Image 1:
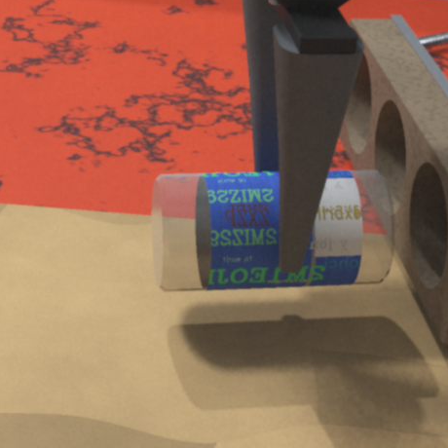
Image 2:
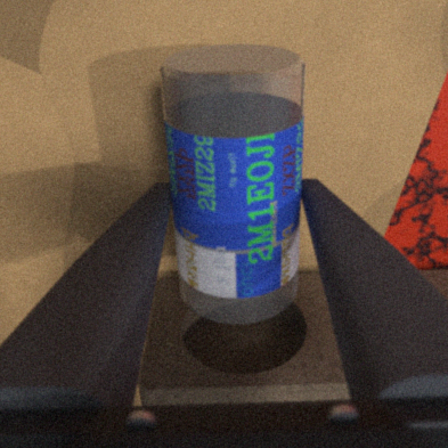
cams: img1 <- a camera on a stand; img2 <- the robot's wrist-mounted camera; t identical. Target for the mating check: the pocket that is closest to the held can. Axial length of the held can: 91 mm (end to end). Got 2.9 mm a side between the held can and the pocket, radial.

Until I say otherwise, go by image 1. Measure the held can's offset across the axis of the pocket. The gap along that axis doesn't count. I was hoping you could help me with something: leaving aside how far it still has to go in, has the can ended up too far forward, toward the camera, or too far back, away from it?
forward
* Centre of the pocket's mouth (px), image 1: (427, 225)
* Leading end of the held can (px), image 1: (380, 226)
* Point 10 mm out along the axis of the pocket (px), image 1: (404, 226)
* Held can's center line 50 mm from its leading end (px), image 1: (259, 230)
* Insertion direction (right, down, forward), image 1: [0.98, -0.03, 0.20]
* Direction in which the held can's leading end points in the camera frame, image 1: [0.98, -0.03, 0.20]
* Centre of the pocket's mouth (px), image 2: (243, 325)
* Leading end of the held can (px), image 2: (238, 286)
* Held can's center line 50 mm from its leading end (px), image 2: (235, 174)
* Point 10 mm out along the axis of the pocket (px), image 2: (243, 306)
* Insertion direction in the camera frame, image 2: [0.02, 0.90, 0.44]
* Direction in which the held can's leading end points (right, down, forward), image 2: [0.02, 0.90, 0.44]
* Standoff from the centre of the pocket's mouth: 2.07 cm
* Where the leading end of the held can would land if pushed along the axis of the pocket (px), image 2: (239, 326)
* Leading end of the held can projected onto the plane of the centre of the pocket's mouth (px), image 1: (429, 225)
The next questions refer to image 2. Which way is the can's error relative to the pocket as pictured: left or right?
Left
